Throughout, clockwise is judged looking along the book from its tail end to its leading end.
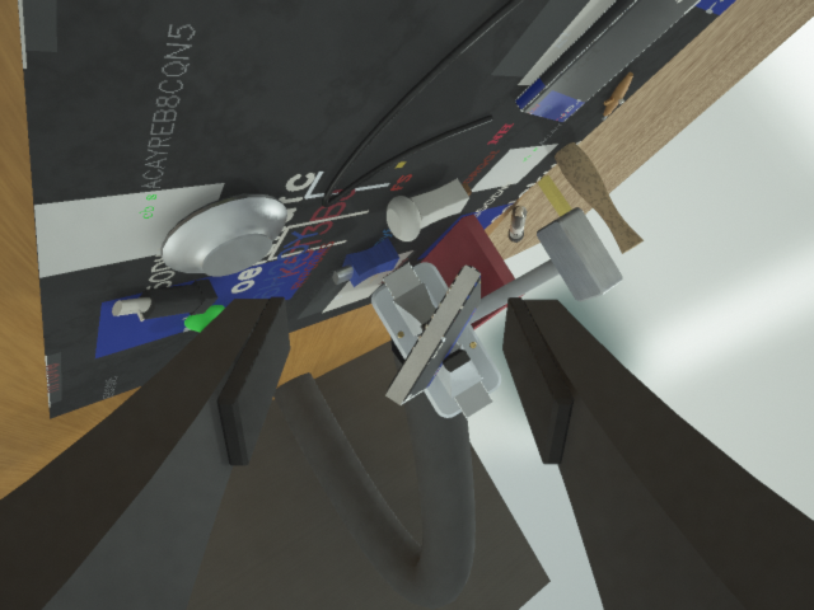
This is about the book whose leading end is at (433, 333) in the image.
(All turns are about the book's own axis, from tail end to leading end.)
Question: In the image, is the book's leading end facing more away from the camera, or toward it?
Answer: toward
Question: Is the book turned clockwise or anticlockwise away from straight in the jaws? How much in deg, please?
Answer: 28° clockwise
